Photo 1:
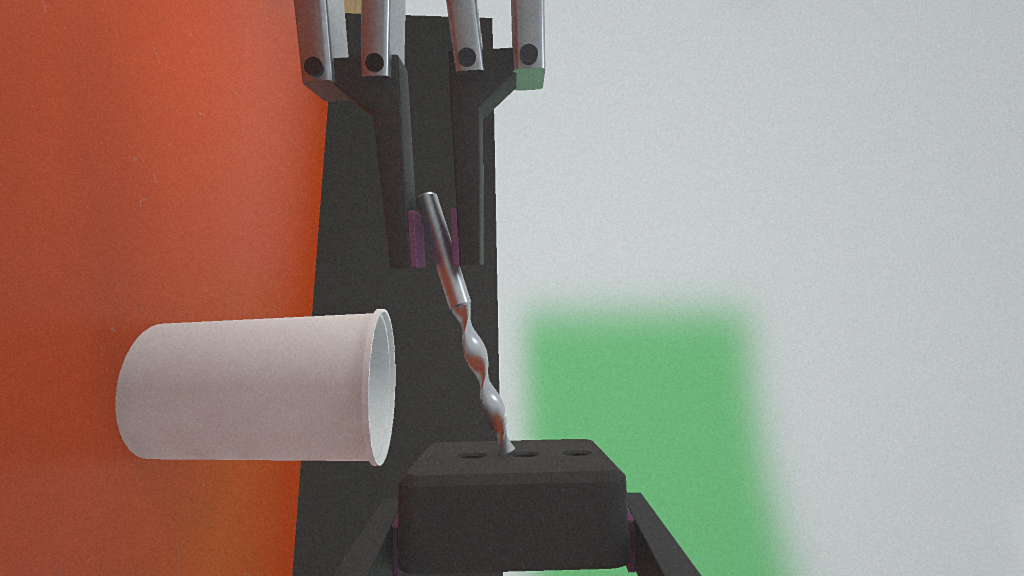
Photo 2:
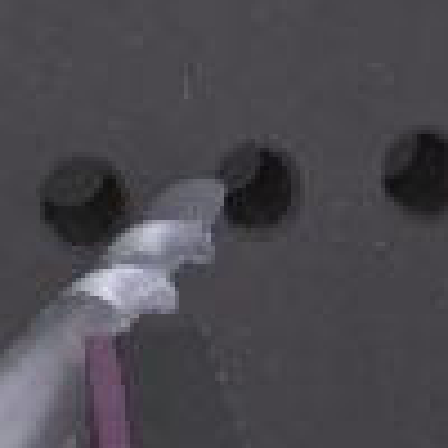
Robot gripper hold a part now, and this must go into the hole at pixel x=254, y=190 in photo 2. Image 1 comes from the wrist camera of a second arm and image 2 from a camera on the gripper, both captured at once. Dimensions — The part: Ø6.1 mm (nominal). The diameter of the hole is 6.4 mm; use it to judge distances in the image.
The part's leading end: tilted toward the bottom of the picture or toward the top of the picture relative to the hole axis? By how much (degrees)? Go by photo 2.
1° up
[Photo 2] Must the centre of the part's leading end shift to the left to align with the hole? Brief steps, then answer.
Leading end at (198, 212), hole at (254, 190)
Gap along the axis ≈ 0.8 mm
Pushed straight in, it lands at (196, 210)
Its miss has a component of 57.5 px to the left
Scale that way ≈ 12.68 px/mm
Offset = 57.5 / 12.68 = 4.5 mm
Answer: no
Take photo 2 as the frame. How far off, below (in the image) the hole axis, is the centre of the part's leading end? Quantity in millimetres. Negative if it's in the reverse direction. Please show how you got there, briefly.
Leading end at (198, 212), hole at (254, 190)
Gap along the axis ≈ 0.8 mm
Pushed straight in, it lands at (196, 210)
Its miss has a component of 19.1 px toward the bottom of the picture
Scale that way ≈ 13.17 px/mm
Offset = 19.1 / 13.17 = 1.5 mm
Answer: 1.5
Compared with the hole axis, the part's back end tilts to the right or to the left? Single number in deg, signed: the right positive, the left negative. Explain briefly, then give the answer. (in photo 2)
Leading end at (198, 212)
50 mm back along its center line: (47, 387)
If it were straight, that would be at (304, 379)
The difference has a component of 253.4 px to the left
At about 17.49 px/mm, that's 253.4 / 17.49 = 14.5 mm
Its back end leans asin(14.5 / 50) = 17° that way, so its leading end points to the right
Answer: -17
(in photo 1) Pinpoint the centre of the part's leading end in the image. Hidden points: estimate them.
(506, 452)
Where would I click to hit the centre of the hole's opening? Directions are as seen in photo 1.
(524, 454)
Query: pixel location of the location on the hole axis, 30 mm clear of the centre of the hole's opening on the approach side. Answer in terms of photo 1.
(521, 338)
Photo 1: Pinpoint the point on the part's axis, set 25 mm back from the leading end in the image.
(477, 359)
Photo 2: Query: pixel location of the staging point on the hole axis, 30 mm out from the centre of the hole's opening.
(320, 273)
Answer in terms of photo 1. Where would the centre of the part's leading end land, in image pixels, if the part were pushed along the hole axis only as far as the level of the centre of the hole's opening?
(506, 455)
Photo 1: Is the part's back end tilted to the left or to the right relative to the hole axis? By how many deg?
17° left
